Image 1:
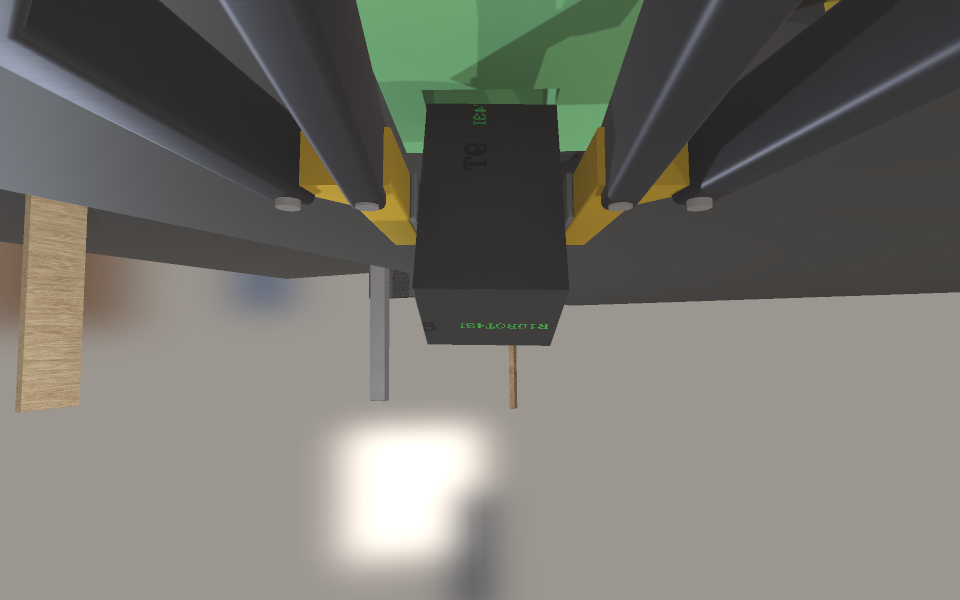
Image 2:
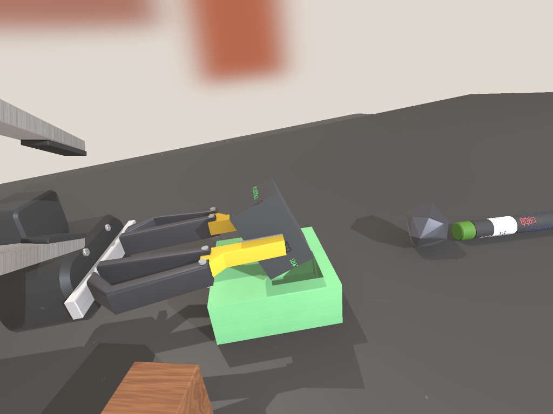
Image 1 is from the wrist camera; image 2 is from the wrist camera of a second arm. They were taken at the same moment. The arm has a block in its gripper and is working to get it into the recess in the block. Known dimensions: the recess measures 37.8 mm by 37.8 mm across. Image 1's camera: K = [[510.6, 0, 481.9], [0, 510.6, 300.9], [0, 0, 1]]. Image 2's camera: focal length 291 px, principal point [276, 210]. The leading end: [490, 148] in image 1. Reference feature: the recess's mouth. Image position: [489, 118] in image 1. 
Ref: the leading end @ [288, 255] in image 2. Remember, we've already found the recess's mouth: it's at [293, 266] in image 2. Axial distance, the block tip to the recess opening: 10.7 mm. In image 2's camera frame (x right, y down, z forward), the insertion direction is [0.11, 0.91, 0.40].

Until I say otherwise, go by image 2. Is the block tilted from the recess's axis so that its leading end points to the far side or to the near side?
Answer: far side
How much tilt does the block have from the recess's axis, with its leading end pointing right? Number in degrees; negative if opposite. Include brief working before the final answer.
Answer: Leading end at [288, 255]
50 mm back along its center line: [256, 204]
If it were straight, that would be at [281, 195]
The difference has a component of 26.1 px left
At about 1.44 px/mm, that's 26.1 / 1.44 = 18.1 mm
Its rear end leans asin(18.1 / 50) = 21° that way, so its leading end points right
=> 21
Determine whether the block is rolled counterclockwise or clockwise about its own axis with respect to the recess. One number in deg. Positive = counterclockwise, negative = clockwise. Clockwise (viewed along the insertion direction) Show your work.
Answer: Across its leading end, its midline runs from [268, 265] to [308, 245]
Matched to the recess, that would run from [268, 265] to [308, 245]
So it's rolled about 0°
=> 0
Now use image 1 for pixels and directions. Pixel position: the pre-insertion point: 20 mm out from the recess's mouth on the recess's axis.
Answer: [490, 182]
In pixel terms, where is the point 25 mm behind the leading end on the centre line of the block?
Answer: [490, 217]
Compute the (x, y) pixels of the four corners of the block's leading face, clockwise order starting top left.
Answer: [426, 102], [556, 103], [542, 186], [437, 185]
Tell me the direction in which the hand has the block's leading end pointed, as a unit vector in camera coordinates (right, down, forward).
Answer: [0.01, -0.90, 0.43]
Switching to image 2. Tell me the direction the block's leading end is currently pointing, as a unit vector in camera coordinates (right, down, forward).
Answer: [0.46, 0.78, 0.42]
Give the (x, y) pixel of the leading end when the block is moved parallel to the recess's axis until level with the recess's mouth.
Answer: [289, 267]
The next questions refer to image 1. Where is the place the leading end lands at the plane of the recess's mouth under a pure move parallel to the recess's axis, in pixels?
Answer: [490, 114]
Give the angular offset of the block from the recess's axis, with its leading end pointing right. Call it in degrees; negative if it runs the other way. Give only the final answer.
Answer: 1
